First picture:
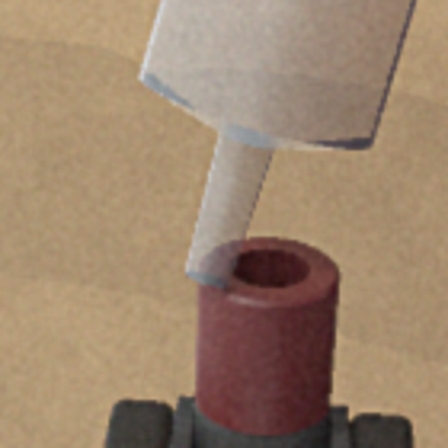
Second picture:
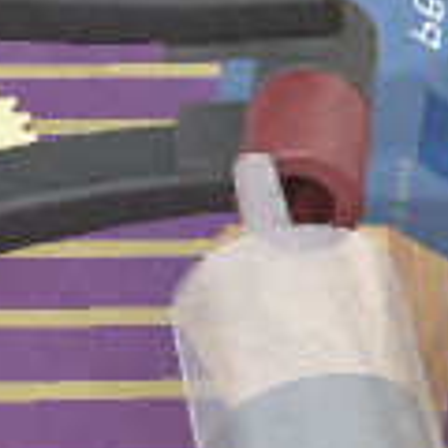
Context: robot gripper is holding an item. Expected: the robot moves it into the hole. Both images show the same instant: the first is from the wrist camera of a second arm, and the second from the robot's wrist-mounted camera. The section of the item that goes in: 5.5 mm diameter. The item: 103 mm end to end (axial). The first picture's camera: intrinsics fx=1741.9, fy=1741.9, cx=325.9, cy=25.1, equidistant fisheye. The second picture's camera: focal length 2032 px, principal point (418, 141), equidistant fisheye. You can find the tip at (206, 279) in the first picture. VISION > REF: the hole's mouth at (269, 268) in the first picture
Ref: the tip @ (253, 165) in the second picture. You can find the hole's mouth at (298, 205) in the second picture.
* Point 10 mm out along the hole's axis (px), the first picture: (274, 179)
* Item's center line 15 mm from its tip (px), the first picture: (249, 135)
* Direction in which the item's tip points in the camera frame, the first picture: [-0.29, 0.95, 0.09]
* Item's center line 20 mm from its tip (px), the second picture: (287, 315)
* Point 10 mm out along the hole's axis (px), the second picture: (291, 264)
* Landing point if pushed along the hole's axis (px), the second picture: (254, 160)
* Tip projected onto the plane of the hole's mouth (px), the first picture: (206, 286)

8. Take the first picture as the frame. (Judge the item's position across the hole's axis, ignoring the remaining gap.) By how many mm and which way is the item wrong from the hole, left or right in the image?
6.2 mm left

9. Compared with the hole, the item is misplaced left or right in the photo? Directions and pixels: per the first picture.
Left

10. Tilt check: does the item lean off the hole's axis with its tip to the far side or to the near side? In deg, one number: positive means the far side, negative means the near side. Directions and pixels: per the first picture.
-15

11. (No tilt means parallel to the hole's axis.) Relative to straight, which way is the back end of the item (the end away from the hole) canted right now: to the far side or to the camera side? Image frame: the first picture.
Far side

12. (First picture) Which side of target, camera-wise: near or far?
Near.

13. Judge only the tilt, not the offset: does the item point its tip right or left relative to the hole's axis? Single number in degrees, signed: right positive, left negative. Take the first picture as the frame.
-14

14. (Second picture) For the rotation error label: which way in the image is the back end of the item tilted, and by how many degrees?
Right, 17°

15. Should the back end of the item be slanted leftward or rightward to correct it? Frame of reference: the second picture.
It should be slanted leftward.
